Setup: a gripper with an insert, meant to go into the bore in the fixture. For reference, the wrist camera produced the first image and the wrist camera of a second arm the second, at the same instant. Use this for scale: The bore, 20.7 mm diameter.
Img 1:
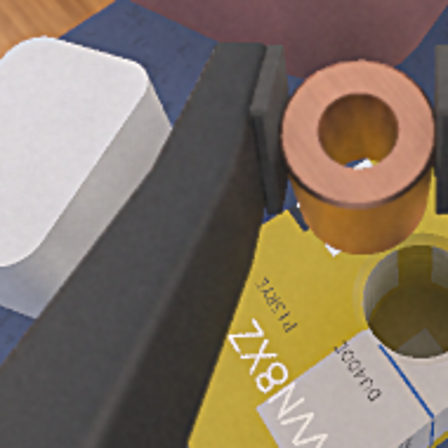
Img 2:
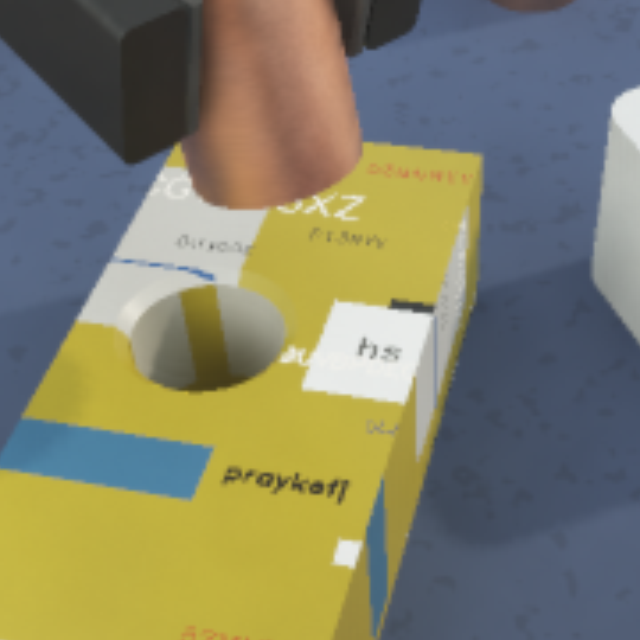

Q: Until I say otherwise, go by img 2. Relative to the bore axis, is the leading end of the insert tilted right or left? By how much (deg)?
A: 7 degrees right

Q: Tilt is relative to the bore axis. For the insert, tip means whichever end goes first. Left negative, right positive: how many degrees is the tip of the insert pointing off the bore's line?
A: 7°

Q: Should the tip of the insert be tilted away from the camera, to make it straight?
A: Yes

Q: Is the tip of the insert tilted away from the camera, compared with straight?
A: No

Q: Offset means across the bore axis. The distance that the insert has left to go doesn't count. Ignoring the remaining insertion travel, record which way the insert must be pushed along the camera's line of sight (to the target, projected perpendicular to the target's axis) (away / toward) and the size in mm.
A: Away, 1.8 mm

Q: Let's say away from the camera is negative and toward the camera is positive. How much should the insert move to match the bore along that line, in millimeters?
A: -1.8 mm
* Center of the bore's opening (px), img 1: [420, 295]
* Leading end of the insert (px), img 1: [363, 190]
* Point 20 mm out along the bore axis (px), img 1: [421, 246]
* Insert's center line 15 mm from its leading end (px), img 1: [360, 156]
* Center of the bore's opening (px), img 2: [205, 326]
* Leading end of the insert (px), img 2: [277, 163]
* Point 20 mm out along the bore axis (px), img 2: [182, 198]
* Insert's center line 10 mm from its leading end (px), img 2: [256, 79]
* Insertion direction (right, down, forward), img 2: [0.04, 0.63, 0.78]
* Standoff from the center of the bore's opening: 24.3 mm
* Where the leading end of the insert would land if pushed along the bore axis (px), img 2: [294, 324]
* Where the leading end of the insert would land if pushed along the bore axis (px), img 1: [371, 256]
